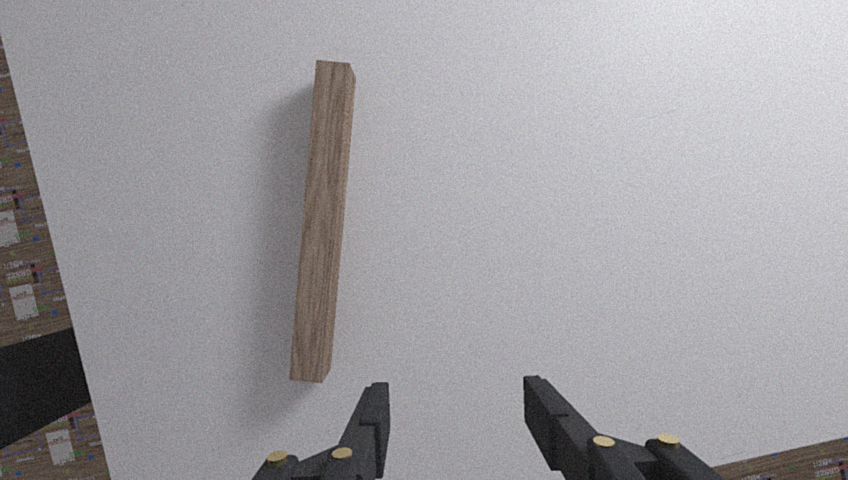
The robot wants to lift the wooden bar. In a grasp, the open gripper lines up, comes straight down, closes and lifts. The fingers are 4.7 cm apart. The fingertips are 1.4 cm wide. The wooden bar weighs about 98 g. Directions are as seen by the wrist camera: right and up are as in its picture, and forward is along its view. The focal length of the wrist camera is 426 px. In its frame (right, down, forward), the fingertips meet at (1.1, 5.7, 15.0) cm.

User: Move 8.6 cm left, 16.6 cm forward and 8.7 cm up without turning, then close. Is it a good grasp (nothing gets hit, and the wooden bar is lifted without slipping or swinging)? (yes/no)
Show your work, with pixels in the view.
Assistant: Open fingertips: (291, 201) and (354, 198)
Their height above the table: 1.6 cm
Way in: clear.
The fingers overlap it by 1.5 cm from their tips.
Width at the pads: 2.5 cm
Once gripped, the pads press on it about 5° from head-on.
Weight: about 98 g
Center of mass: (323, 223), 1.8 cm horizontally from the middle of where it's gripped
The pads can hold that.
Answer: yes

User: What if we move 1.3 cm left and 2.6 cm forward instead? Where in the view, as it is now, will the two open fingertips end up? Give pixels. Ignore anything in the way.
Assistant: (362, 380) and (476, 375)

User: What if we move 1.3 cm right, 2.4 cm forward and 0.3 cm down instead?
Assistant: (426, 390) and (541, 385)
